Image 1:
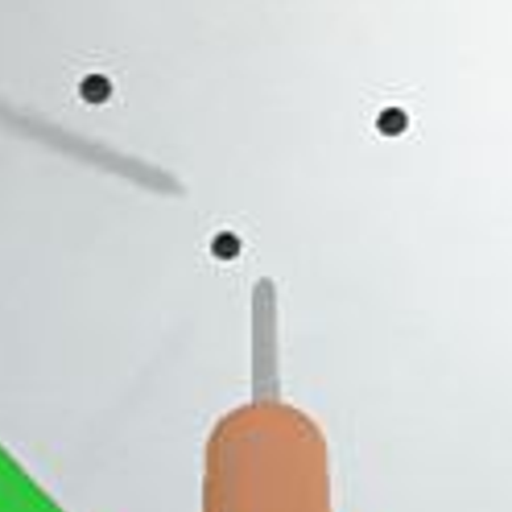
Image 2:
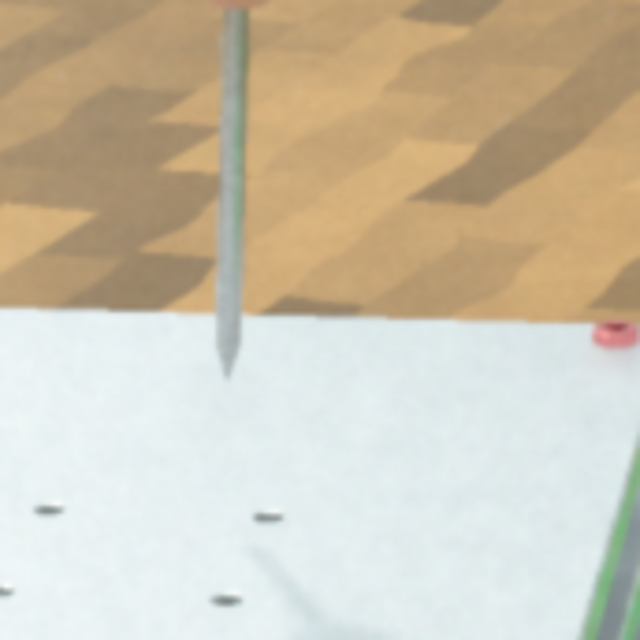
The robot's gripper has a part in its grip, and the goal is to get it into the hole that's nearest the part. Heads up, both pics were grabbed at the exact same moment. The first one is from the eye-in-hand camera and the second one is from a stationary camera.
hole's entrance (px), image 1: x=226, y=246
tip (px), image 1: x=265, y=276
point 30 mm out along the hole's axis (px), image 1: x=257, y=370
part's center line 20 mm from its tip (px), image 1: x=265, y=359
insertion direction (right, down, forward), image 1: [-0.13, -0.51, 0.85]
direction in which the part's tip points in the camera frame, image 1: [-0.03, -0.49, 0.87]
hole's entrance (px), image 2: x=268, y=516
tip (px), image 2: x=227, y=380
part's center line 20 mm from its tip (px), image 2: x=232, y=180
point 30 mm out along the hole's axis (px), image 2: x=257, y=212
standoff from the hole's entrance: 13.7 mm
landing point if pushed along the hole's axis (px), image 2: x=232, y=516
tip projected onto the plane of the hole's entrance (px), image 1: x=250, y=224
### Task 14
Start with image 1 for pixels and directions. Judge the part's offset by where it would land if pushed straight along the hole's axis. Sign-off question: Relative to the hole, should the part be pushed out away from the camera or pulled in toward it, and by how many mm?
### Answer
Out away from the camera, 1.7 mm
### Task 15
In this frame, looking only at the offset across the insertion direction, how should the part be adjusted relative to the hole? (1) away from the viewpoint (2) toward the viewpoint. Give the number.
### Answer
1
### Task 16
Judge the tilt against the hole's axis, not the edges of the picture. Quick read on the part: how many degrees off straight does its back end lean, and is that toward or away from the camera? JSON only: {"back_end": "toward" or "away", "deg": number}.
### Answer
{"back_end": "toward", "deg": 3}
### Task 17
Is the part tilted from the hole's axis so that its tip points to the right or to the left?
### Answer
right
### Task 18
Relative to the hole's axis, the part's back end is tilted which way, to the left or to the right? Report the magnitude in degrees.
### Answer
6° left
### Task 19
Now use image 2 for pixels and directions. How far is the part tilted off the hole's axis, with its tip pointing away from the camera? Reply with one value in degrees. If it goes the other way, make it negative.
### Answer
5
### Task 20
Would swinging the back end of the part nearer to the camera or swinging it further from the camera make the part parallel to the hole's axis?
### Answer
further
